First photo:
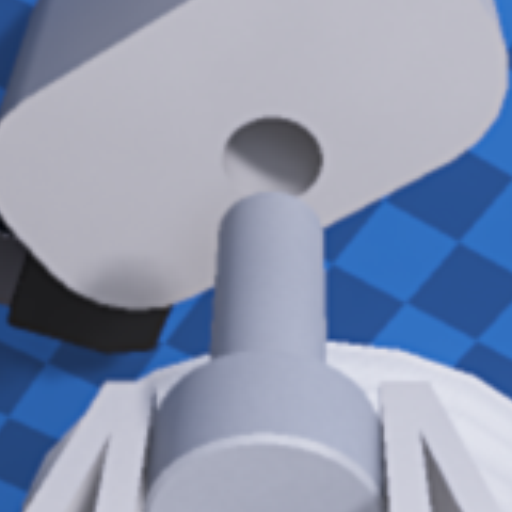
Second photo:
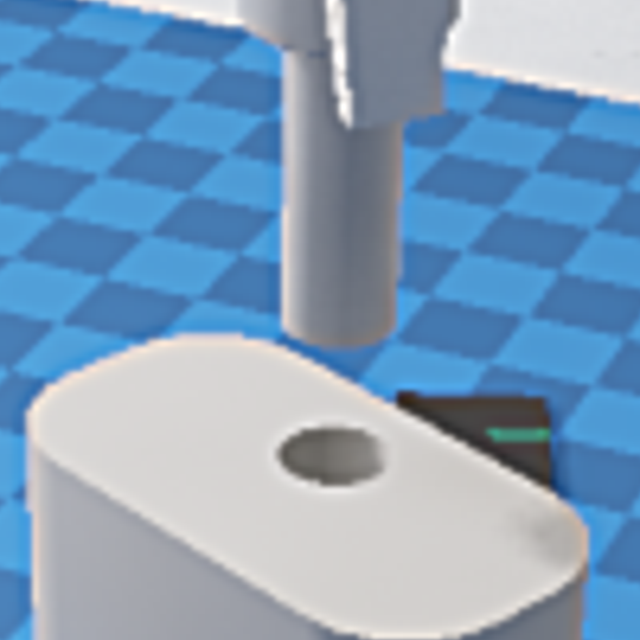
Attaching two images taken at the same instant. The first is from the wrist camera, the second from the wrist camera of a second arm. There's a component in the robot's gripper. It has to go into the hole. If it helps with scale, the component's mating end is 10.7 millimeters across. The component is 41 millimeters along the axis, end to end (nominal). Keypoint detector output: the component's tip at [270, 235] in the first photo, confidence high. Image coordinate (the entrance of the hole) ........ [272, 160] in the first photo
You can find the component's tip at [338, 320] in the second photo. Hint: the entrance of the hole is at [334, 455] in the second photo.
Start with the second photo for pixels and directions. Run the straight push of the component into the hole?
Yes. It's lined up and straight, so guide it straight in.
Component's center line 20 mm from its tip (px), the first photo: [268, 361]
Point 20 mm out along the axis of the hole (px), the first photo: [269, 267]
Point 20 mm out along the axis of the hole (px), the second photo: [340, 266]
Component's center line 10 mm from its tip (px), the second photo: [341, 222]
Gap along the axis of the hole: 14.5 mm
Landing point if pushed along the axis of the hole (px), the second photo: [334, 455]
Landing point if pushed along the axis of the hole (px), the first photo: [272, 160]
